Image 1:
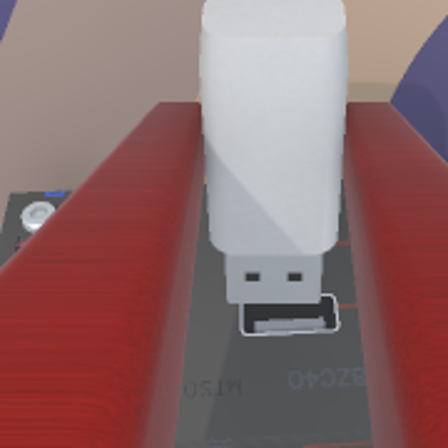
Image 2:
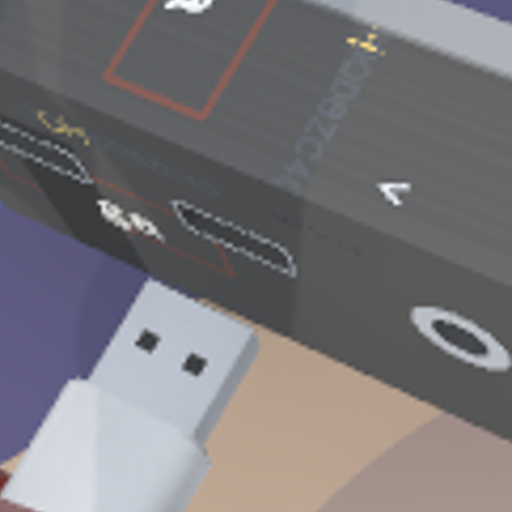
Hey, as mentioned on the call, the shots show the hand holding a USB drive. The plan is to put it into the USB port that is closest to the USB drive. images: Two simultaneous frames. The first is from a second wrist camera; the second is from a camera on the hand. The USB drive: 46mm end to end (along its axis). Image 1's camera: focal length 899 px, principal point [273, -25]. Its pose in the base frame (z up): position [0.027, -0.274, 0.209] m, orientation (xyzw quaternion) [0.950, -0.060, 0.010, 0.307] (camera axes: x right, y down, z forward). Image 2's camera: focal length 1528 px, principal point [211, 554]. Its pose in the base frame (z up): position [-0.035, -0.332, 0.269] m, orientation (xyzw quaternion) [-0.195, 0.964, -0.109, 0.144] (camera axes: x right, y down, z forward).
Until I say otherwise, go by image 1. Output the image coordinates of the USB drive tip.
[273, 289]
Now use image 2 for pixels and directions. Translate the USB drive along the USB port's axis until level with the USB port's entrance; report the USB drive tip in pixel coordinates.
[249, 237]
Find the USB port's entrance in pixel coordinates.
[234, 237]
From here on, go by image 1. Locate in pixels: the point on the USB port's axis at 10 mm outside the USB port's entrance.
[289, 269]
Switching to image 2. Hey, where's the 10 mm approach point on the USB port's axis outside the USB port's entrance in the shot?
[183, 323]
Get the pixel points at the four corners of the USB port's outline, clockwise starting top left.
[173, 200], [284, 249], [294, 274], [187, 226]
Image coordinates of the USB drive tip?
[205, 311]
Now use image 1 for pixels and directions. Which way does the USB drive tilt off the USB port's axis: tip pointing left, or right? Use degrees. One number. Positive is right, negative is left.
0.0
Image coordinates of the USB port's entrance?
[289, 314]
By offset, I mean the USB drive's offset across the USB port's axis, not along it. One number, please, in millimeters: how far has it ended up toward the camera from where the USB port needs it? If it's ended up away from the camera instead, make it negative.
+2 mm
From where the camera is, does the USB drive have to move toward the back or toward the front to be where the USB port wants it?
back
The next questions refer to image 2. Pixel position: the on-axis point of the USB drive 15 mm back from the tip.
[126, 445]
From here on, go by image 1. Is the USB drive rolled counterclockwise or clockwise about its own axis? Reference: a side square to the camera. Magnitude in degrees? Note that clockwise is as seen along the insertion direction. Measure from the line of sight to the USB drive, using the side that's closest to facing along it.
0.0°
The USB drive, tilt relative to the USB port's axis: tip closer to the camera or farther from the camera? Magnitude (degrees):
0.0°
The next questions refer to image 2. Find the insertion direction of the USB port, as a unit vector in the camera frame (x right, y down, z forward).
[0.50, -0.86, 0.12]
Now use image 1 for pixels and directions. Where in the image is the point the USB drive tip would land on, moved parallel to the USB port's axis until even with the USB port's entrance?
[273, 326]
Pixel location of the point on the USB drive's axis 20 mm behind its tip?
[273, 185]
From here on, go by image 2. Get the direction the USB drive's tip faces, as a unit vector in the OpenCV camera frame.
[0.50, -0.86, 0.12]
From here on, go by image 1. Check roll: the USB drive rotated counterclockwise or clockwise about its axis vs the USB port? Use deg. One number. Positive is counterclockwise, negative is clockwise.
-3.2
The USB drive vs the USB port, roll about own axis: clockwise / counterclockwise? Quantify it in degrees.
3.2° clockwise
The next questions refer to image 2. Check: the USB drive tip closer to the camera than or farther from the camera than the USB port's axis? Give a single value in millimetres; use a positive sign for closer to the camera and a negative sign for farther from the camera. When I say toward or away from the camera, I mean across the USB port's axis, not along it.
3
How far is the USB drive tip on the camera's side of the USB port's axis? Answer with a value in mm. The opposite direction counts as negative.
3
